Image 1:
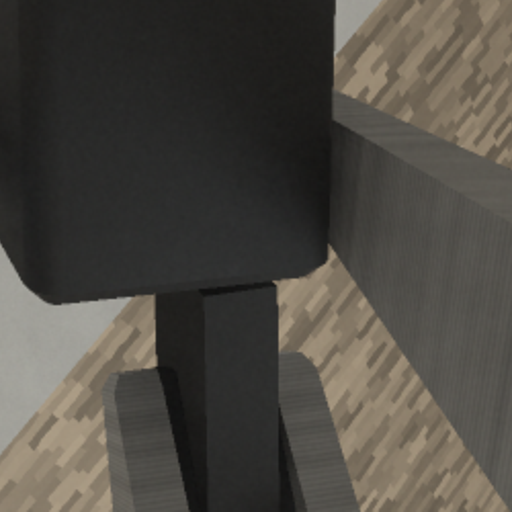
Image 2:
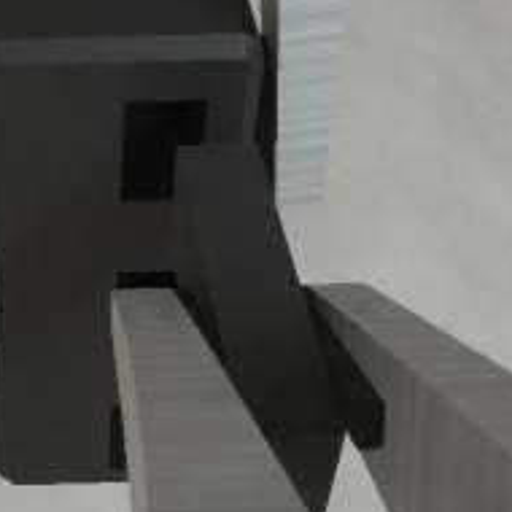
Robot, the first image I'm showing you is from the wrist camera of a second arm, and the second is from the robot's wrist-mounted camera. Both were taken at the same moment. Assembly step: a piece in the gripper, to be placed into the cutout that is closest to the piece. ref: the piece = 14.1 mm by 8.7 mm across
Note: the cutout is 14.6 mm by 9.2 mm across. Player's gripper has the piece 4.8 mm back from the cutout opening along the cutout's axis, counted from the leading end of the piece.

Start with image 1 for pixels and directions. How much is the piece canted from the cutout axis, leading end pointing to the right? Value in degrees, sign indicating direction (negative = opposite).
-1

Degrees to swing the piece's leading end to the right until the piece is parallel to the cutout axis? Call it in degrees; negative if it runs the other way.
+1

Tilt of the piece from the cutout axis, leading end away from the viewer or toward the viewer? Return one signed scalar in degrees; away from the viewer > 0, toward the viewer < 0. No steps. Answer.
-1

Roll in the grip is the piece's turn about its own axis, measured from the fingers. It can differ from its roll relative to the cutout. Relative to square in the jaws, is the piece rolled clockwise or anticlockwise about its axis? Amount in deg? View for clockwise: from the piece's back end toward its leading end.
0°

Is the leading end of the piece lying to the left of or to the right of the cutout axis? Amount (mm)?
Right, 4 mm

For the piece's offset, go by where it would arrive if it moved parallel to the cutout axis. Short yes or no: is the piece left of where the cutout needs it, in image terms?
No

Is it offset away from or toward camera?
Away

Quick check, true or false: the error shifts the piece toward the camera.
False

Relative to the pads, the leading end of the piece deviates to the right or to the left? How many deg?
Left, 2°
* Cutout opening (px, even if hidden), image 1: [178, 235]
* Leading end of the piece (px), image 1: [211, 263]
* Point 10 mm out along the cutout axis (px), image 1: [177, 317]
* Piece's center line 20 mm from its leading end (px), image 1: [214, 418]
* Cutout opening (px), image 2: [162, 152]
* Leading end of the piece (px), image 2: [211, 193]
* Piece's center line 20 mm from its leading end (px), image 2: [244, 326]
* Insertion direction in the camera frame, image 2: [-0.03, -0.66, 0.75]
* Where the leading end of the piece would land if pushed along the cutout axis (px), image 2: [205, 165]
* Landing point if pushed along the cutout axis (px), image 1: [212, 224]
